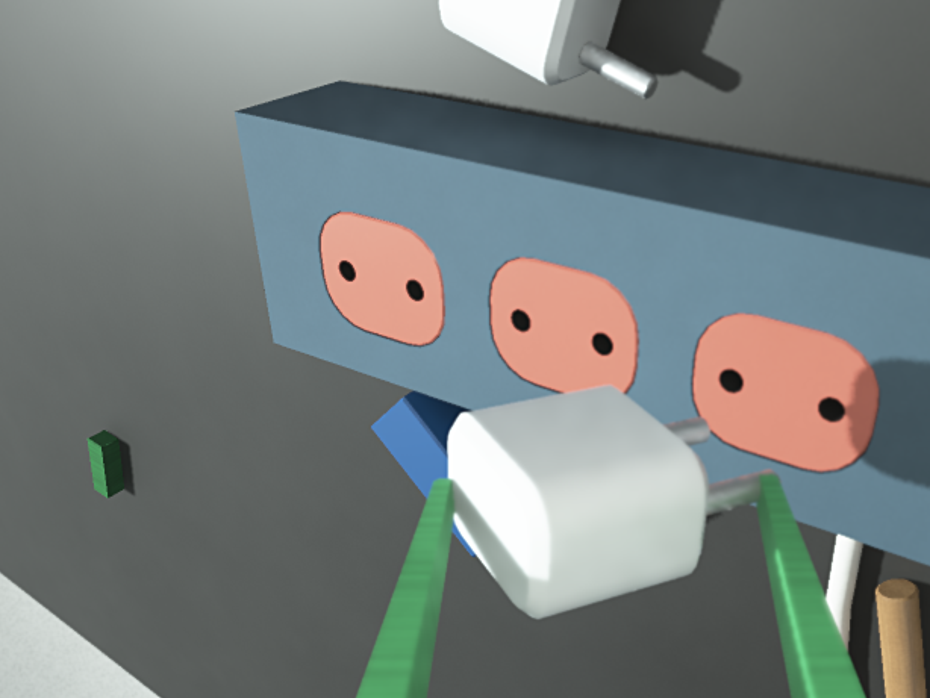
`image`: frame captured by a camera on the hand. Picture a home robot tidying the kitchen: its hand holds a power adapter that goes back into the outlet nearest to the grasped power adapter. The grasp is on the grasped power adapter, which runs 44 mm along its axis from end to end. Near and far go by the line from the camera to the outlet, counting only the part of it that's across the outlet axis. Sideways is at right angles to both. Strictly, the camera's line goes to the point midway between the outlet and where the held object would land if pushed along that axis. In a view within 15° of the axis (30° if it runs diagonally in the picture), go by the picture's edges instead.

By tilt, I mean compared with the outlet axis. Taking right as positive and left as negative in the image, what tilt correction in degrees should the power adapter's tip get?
-28°
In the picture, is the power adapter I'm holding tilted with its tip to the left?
No
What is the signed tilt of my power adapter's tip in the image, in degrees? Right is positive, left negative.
28°
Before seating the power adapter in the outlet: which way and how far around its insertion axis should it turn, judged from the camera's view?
clockwise 2°
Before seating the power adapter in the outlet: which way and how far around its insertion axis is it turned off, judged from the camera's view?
counterclockwise 2°
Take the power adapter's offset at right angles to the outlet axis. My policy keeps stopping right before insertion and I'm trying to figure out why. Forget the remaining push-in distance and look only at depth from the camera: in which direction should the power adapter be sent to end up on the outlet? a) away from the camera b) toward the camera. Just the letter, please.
a
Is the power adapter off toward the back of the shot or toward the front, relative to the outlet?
Toward the front
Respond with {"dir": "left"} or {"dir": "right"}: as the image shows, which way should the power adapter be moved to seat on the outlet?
{"dir": "left"}
